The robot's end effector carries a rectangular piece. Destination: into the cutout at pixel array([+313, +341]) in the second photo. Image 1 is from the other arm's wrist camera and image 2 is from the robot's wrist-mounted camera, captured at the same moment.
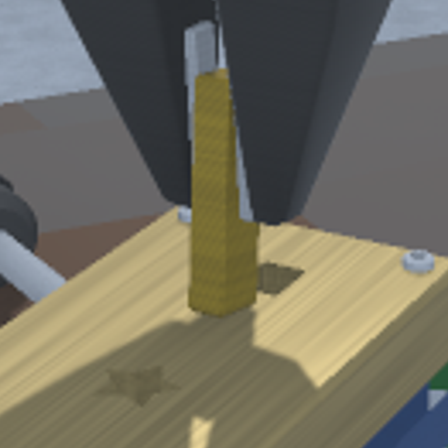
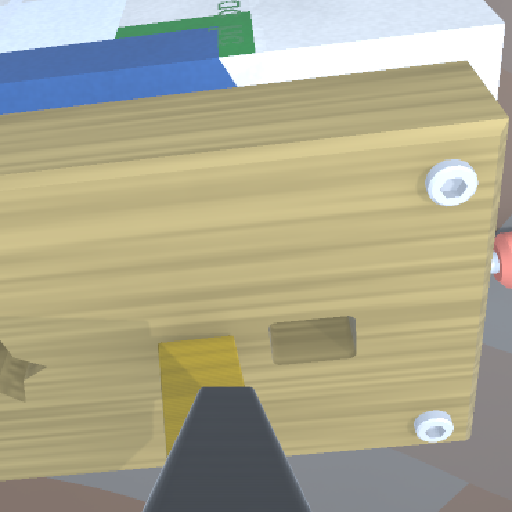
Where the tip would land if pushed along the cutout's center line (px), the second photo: (196, 349)
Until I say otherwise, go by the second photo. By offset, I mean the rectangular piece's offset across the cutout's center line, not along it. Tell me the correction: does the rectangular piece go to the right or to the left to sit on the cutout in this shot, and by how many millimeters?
To the right, 13.4 millimeters
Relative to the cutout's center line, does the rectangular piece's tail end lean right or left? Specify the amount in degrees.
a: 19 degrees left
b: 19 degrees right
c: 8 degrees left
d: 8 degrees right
d
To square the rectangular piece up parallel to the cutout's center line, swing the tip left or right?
Right
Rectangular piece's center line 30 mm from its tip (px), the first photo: (229, 96)
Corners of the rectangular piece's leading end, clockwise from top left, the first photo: (190, 311), (224, 298), (253, 305), (220, 318)
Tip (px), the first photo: (222, 308)
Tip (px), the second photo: (196, 354)
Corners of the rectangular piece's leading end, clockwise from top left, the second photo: (160, 341), (230, 334), (230, 367), (162, 374)
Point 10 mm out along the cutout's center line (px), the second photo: (324, 414)
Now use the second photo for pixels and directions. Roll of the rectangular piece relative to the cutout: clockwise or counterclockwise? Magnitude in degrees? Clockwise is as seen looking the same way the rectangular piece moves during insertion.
Clockwise, 7 degrees
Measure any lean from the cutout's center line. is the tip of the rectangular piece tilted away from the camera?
yes
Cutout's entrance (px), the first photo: (270, 278)
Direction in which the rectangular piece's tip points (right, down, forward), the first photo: [-0.04, 0.98, 0.22]
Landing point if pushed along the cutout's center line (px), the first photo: (222, 313)
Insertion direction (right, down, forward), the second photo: [-0.01, -0.56, 0.83]
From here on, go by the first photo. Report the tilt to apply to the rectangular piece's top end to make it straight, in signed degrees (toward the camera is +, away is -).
+8°
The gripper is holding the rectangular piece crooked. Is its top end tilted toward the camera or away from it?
away
